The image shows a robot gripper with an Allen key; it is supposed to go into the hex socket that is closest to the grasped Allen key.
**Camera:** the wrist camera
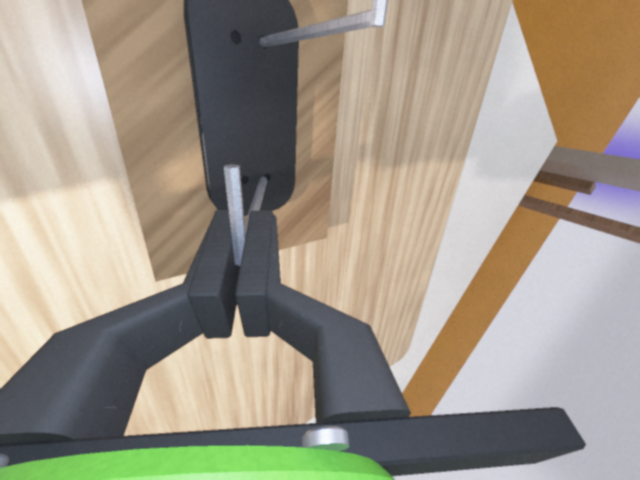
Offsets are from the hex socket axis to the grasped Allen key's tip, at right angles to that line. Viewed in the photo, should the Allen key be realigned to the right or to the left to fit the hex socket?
Right

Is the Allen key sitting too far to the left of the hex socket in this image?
Yes

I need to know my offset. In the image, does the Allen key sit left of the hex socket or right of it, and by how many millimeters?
Left of it, 2.8 mm

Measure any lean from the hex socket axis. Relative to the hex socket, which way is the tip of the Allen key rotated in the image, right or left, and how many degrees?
Right, 29 degrees

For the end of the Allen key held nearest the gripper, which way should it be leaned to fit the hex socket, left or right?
right

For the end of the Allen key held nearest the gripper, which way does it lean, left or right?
left
